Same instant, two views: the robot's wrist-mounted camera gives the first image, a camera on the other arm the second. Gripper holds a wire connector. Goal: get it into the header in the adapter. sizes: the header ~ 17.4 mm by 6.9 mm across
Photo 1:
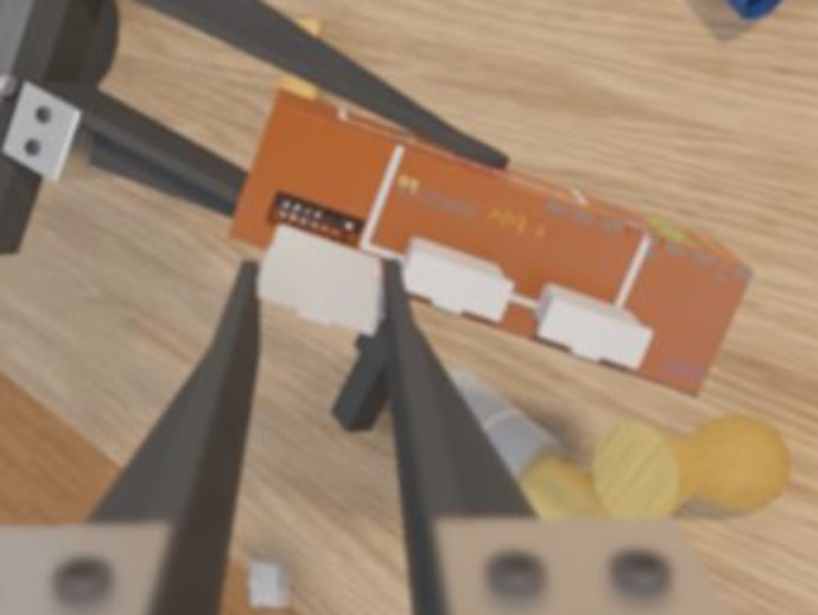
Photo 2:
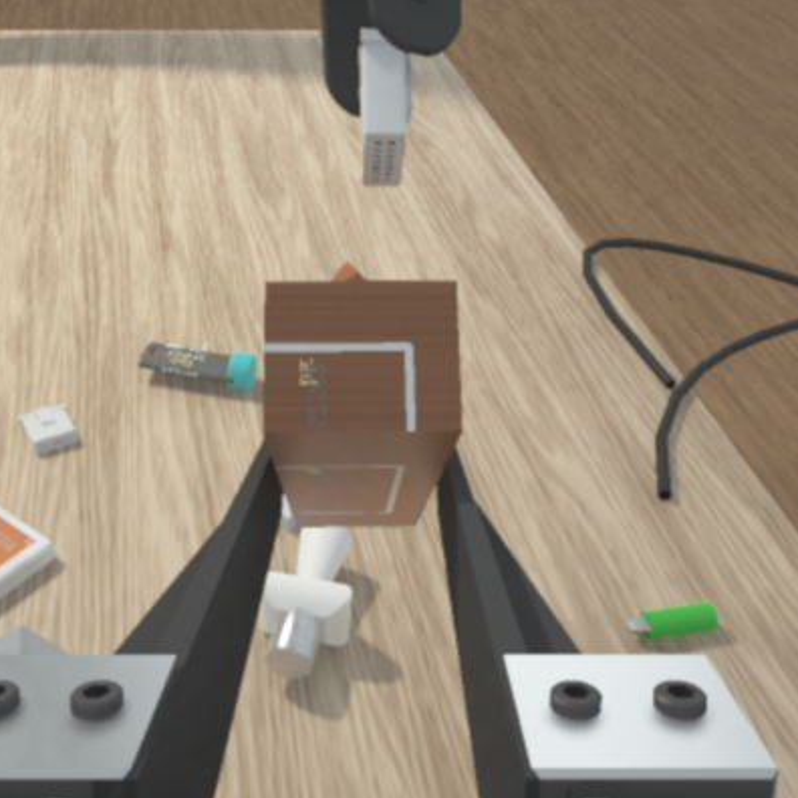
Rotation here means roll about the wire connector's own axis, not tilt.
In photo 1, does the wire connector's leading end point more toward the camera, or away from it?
away
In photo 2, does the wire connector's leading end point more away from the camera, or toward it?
toward
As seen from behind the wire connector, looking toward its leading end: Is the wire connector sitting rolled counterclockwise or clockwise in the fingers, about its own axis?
clockwise
